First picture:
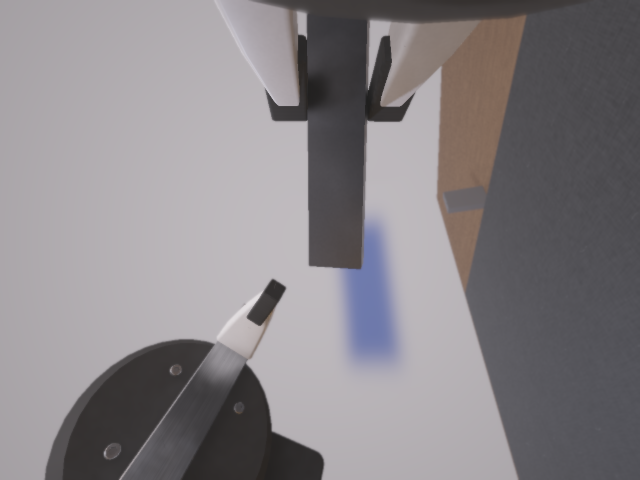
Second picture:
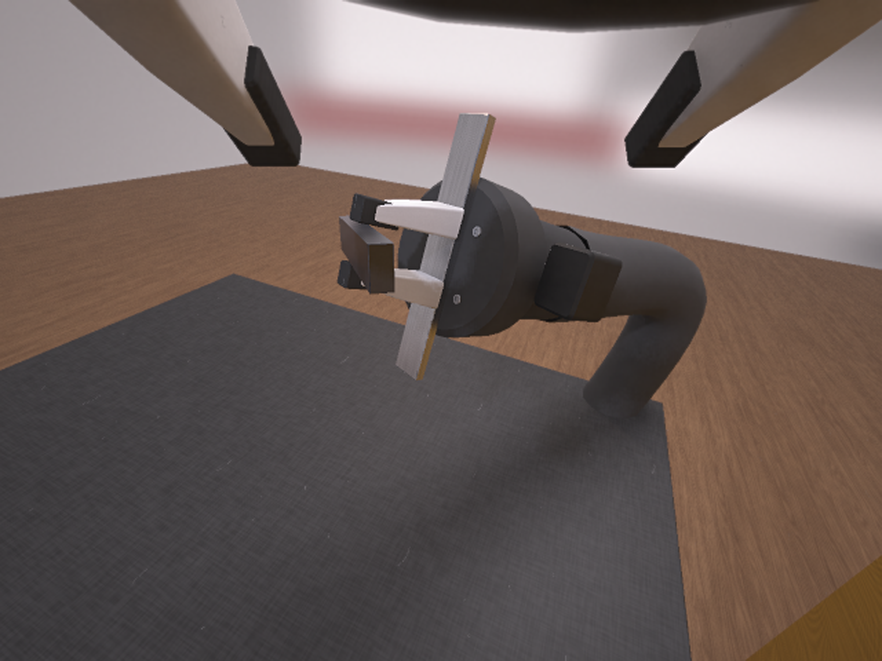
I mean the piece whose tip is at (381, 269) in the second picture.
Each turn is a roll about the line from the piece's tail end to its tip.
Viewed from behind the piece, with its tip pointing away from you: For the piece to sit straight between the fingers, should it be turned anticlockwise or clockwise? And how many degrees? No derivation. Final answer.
anticlockwise, 15°

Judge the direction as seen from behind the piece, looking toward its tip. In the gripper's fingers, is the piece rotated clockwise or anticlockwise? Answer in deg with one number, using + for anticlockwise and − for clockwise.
-15

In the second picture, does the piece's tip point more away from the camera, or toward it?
toward
